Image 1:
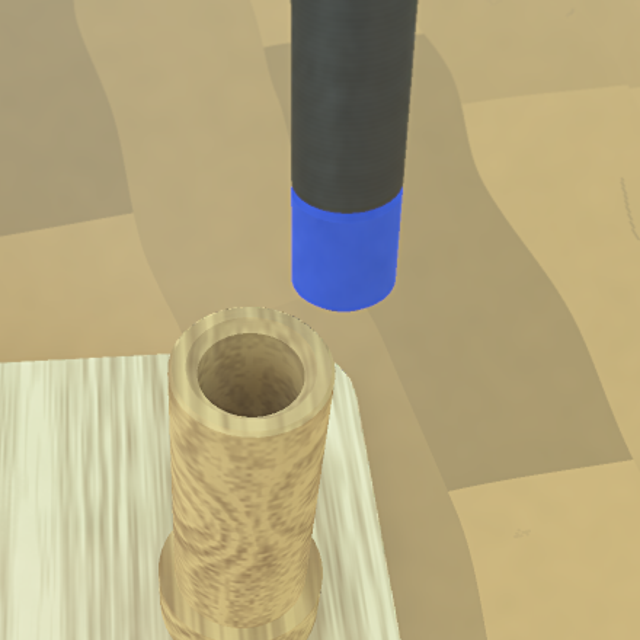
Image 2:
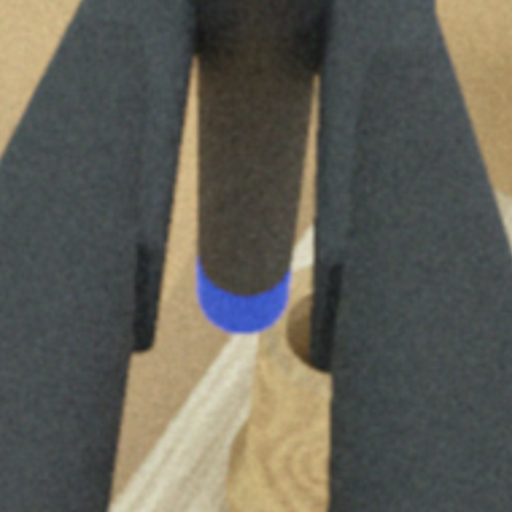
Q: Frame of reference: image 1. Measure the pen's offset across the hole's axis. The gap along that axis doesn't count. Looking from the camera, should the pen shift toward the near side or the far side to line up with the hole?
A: Near side

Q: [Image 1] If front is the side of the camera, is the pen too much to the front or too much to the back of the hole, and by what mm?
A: Too much to the back, 6 mm.

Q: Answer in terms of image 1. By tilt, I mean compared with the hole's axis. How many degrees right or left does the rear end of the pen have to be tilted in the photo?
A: 4° right.

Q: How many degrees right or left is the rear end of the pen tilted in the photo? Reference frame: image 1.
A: 4° left.

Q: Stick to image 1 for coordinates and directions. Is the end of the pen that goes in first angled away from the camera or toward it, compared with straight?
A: toward

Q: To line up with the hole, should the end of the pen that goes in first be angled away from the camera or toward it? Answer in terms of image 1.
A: away

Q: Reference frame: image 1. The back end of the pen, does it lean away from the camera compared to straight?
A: Yes

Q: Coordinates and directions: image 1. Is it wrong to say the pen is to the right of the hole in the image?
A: No

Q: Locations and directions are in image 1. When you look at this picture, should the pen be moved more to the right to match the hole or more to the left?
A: left
